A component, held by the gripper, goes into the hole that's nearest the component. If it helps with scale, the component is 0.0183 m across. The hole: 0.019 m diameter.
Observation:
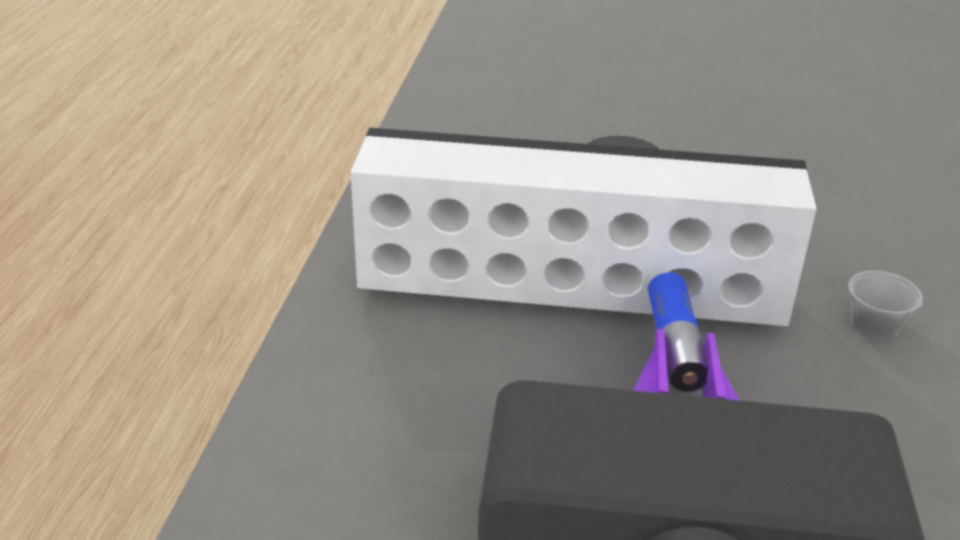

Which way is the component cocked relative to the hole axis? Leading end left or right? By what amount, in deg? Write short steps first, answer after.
Leading end at (666, 287)
50 mm back along its center line: (683, 354)
If it were straight, that would be at (669, 353)
The difference has a component of 14.7 px right
At about 2.3 px/mm, that's 14.7 / 2.3 = 6.4 mm
Its back end leans asin(6.4 / 50) = 7° that way, so its leading end points left
Answer: Left, 7°
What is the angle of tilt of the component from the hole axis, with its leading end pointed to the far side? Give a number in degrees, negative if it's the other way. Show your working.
Leading end at (666, 287)
50 mm back along its center line: (683, 354)
If it were straight, that would be at (669, 353)
The difference has a component of 2.4 px to the far side
At about 1.75 px/mm, that's 2.4 / 1.75 = 1.4 mm
Its back end leans asin(1.4 / 50) = 2° that way, so its leading end points to the near side
Answer: -2
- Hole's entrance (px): (681, 285)
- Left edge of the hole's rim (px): (661, 286)
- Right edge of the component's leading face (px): (685, 284)
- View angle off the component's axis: 38°
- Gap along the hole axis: 2.4 mm
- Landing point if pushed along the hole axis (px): (666, 284)
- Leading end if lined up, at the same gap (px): (681, 288)
